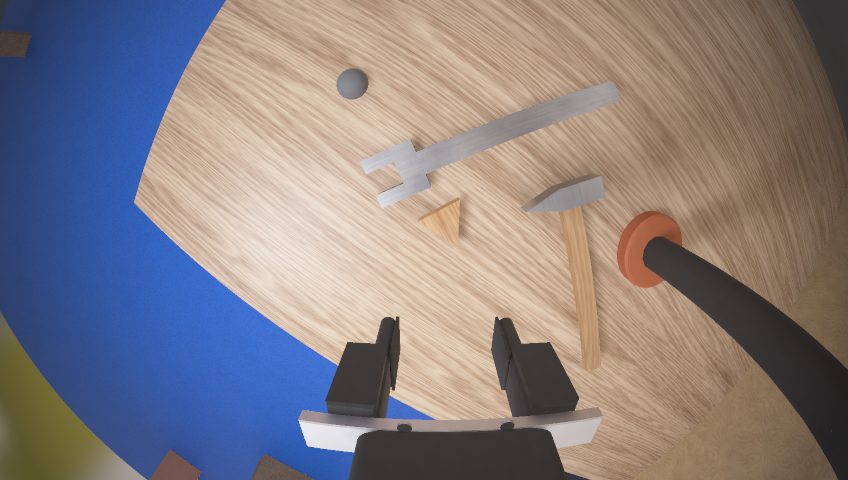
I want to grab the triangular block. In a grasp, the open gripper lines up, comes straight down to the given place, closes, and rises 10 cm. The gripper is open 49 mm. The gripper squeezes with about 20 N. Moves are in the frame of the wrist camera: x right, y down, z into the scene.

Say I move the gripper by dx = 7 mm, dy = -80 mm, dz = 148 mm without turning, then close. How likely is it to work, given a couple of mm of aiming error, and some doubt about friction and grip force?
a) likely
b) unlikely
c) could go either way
c
